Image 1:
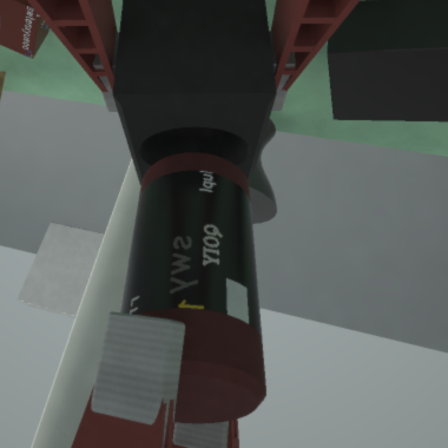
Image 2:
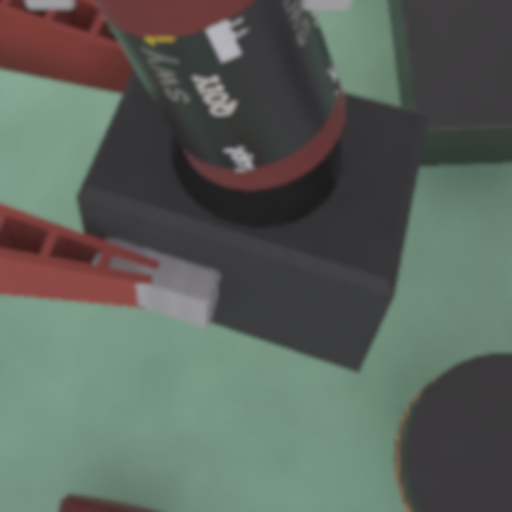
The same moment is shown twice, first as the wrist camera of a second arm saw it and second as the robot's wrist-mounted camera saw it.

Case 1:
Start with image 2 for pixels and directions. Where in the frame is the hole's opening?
(256, 148)

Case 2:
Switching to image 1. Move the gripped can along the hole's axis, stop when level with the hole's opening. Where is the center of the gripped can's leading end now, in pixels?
(195, 154)

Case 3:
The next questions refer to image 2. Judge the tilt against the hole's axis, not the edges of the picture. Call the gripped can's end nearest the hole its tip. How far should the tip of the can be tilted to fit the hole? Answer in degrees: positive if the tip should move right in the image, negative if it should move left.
-20°

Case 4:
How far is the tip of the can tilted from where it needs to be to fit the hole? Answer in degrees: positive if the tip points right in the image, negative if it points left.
+20°

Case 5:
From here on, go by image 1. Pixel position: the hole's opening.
(194, 153)

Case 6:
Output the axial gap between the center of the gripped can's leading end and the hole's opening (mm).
11.9 mm

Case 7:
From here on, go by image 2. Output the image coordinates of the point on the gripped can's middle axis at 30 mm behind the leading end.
(222, 33)

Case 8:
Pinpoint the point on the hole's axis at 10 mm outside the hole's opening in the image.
(259, 125)

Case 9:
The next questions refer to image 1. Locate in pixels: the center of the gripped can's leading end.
(195, 186)

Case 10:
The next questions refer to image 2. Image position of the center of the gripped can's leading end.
(263, 121)

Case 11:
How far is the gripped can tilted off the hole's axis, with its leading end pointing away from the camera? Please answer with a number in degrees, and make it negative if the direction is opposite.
-1

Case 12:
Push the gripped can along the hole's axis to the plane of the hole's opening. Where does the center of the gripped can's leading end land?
(260, 149)

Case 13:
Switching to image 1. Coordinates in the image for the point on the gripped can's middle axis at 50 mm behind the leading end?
(189, 338)

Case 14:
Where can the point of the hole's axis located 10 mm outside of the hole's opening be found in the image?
(194, 179)

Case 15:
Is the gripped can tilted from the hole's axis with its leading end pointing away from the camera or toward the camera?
away
